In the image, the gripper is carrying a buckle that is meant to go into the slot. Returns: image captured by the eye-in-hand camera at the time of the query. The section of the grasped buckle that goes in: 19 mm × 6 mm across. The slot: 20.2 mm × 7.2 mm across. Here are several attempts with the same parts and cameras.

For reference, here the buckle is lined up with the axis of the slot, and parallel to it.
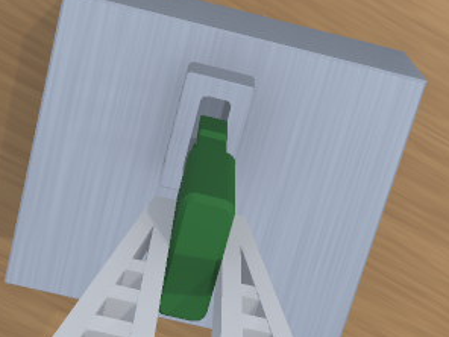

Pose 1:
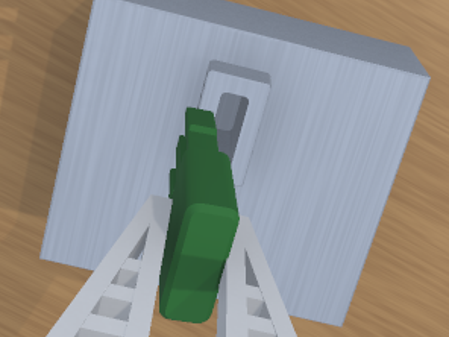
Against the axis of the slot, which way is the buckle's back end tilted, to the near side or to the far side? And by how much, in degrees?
far side, 1.8 degrees

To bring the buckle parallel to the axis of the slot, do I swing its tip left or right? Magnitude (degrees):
right, 6.1 degrees

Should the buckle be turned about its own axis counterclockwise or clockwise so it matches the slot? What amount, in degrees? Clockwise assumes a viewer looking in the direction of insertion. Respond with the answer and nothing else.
0.0 degrees

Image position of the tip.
(191, 143)

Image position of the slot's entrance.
(226, 130)

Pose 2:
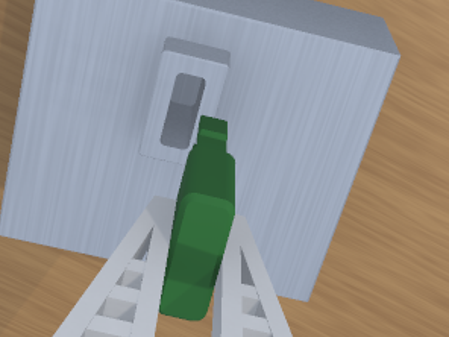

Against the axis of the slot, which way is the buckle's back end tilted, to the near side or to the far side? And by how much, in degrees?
near side, 8.2 degrees

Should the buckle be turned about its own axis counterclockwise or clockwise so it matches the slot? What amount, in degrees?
0.0 degrees

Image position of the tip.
(204, 153)

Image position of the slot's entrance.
(182, 112)

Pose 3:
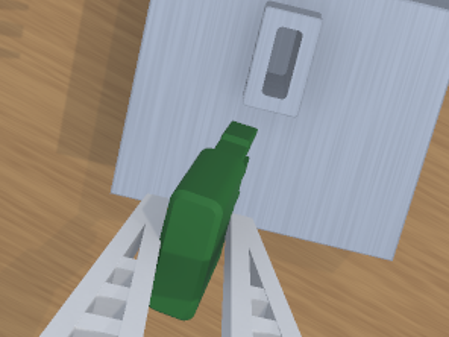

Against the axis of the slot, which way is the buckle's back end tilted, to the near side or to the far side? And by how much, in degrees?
near side, 0.9 degrees

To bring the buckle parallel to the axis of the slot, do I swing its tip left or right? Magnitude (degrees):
left, 8.6 degrees

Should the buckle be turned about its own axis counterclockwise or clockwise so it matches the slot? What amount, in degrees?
counterclockwise, 1.5 degrees

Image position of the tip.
(235, 159)

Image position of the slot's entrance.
(282, 63)

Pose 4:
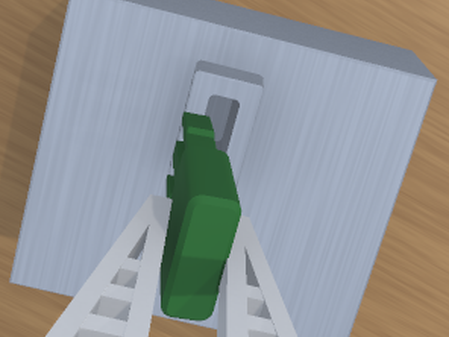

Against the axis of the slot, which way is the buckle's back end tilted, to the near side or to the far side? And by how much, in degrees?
far side, 0.9 degrees

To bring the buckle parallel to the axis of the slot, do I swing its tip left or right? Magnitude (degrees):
right, 6.9 degrees

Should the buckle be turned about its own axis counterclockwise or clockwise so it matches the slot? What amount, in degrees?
clockwise, 0.1 degrees

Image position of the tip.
(187, 149)

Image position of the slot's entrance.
(214, 137)

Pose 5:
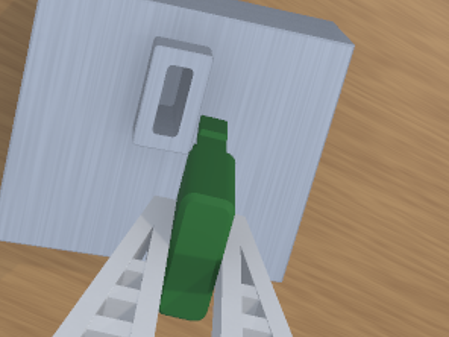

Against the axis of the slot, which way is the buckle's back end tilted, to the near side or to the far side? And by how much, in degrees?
near side, 2.9 degrees

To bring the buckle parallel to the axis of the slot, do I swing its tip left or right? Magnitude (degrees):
left, 7.1 degrees

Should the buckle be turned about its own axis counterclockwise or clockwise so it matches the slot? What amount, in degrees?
0.0 degrees

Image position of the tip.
(204, 153)

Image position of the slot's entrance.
(172, 101)

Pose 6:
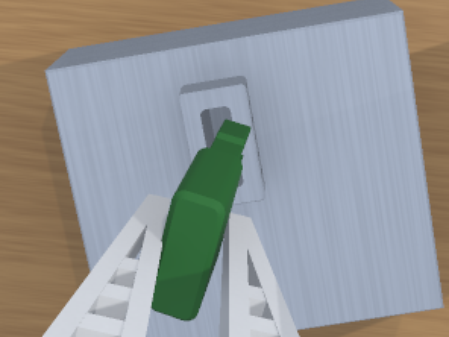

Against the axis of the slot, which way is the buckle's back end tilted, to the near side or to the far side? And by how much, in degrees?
far side, 2.8 degrees

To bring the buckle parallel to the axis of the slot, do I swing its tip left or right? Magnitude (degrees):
left, 8.5 degrees

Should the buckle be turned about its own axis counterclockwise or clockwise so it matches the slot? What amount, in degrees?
counterclockwise, 24.4 degrees

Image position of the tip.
(228, 158)

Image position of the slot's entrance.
(222, 148)

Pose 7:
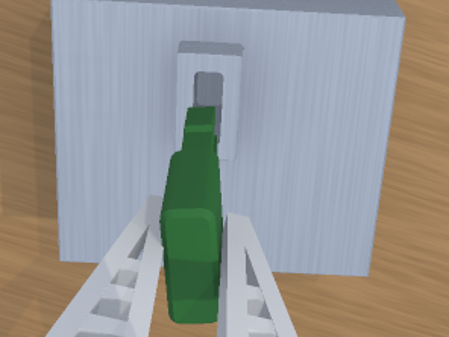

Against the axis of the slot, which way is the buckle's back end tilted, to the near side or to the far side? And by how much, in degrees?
0.0 degrees

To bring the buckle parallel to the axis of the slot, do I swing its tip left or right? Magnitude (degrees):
0.0 degrees

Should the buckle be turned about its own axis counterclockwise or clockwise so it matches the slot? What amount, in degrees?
clockwise, 5.9 degrees

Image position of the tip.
(203, 142)

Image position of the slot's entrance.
(207, 109)
